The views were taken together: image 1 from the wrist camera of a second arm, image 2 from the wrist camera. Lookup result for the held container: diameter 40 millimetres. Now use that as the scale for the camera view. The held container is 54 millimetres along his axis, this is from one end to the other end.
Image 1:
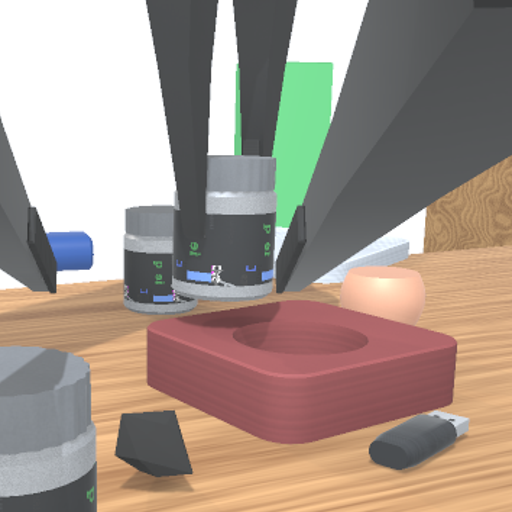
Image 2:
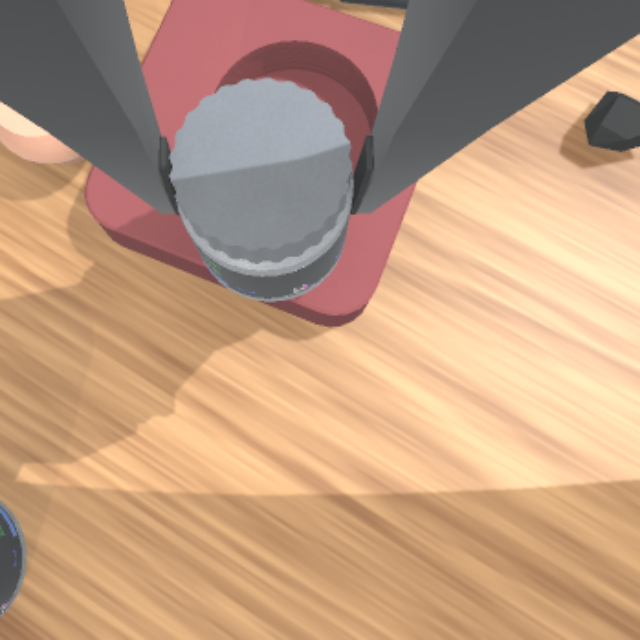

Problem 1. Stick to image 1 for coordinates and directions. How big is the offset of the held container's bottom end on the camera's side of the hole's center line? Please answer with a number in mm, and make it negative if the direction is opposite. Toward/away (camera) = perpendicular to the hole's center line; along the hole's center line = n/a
-22.9

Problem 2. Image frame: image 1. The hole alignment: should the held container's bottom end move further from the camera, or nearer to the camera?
Nearer

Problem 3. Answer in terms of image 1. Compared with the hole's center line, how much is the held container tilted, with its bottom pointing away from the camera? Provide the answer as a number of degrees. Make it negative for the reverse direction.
-1.3

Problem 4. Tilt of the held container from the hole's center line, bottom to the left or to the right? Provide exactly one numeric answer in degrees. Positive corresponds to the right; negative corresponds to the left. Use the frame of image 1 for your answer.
-1.1

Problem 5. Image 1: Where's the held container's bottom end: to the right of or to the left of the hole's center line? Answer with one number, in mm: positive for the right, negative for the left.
-30.4

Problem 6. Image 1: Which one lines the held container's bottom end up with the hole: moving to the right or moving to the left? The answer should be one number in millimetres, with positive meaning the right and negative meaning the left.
30.4
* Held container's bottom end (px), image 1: (221, 292)
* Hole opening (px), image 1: (299, 336)
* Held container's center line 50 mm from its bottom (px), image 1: (226, 166)
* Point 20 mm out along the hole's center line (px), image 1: (301, 284)
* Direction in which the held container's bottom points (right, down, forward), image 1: [-0.02, 0.98, 0.21]
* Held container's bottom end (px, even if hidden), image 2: (271, 230)
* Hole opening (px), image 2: (293, 117)
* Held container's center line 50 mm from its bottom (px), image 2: (260, 167)
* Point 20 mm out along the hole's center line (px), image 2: (293, 88)
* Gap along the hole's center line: 11.2 mm
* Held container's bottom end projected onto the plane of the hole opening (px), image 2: (271, 240)
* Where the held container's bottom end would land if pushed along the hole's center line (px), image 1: (220, 319)
